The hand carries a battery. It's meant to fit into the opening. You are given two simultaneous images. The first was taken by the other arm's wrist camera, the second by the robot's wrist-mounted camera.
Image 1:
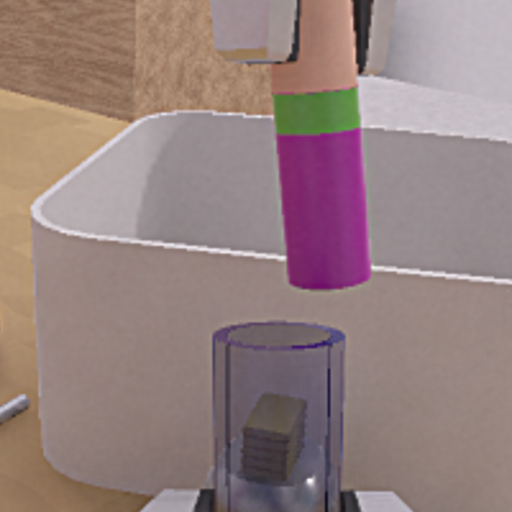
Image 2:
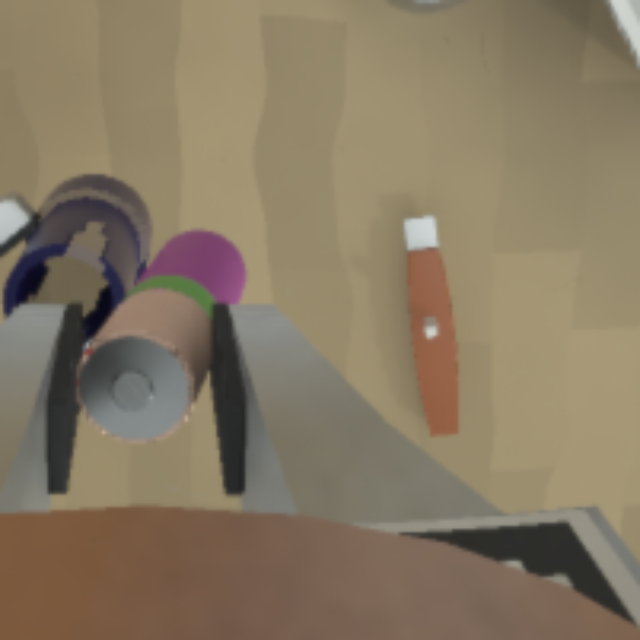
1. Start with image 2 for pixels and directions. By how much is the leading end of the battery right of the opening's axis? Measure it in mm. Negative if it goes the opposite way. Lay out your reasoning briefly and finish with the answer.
Tip at (200, 274), opening at (64, 303)
Gap along the axis ≈ 5.1 mm
Pushed straight in, it lands at (200, 265)
Its miss has a component of 123.7 px right
Scale that way ≈ 6.35 px/mm
Offset = 123.7 / 6.35 = 19.5 mm
So: 19.5

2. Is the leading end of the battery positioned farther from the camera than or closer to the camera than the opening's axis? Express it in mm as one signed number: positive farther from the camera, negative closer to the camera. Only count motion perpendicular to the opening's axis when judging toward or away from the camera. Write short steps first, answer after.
Image 2: tip at (200, 274), opening at (64, 303)
Image 1: tip at (329, 279), opening at (278, 334)
Let g be the gap along the axis, d the offset away from image 2's camera, and s the offset to the right in image 2
s ≈ 19.5 mm
In image 2 it looks -11.8 mm out along the axis: 0.32 g + 0.94 d - 0.14 s = -11.8
In image 1 it looks 9.4 mm out along the axis: 0.98 g - 0.17 d + 0.13 s = 9.4
Solving: g = 5.0 mm, d = -11.4 mm
So: -11.4
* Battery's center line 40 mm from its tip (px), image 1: (311, 43)
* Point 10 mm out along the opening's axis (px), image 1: (279, 269)
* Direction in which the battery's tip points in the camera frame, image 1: [0.09, 0.98, 0.19]
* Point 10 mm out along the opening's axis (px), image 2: (56, 323)
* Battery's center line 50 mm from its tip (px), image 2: (133, 388)
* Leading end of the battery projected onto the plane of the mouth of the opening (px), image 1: (329, 309)

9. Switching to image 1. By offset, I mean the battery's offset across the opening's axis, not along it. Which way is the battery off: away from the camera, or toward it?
away

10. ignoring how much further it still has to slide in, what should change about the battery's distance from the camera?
make it closer
